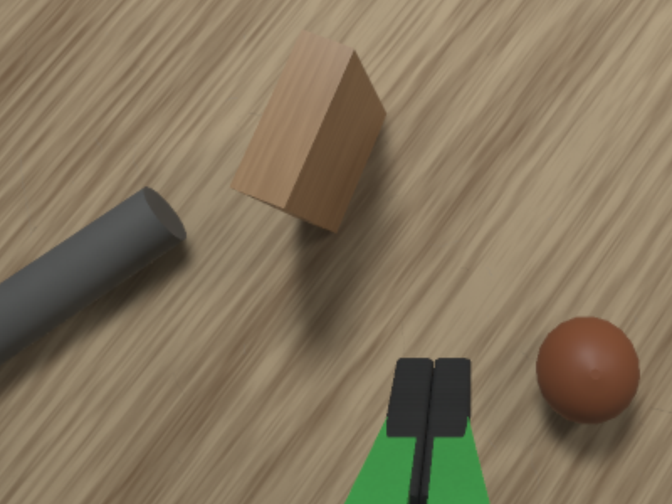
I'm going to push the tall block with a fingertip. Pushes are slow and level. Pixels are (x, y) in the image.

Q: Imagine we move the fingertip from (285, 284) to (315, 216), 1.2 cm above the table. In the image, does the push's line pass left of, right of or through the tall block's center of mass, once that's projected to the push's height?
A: Through it

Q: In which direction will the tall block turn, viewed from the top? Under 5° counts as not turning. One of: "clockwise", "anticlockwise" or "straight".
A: straight
